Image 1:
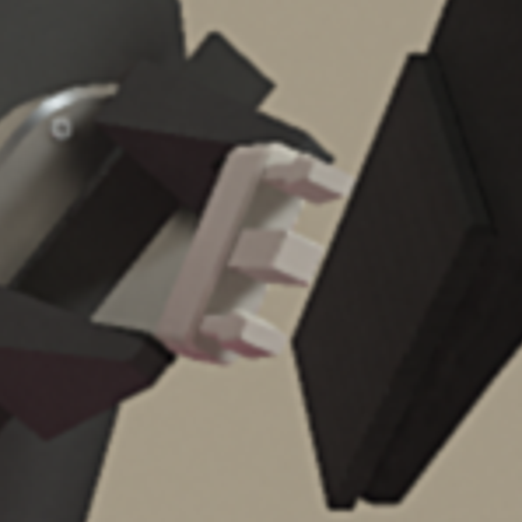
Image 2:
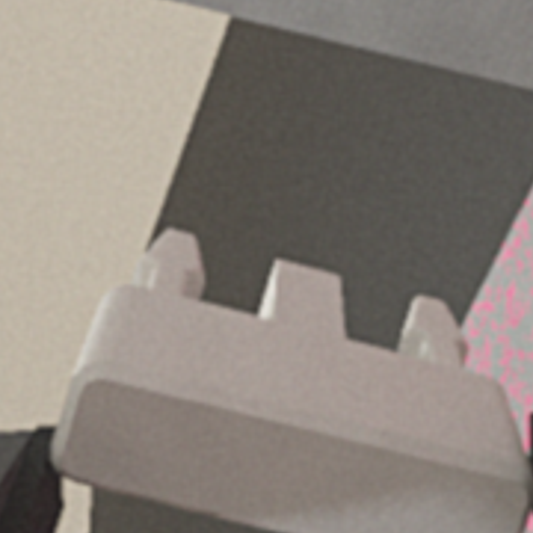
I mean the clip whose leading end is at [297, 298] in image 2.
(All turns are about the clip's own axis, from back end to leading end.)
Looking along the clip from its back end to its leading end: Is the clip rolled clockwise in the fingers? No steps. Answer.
yes
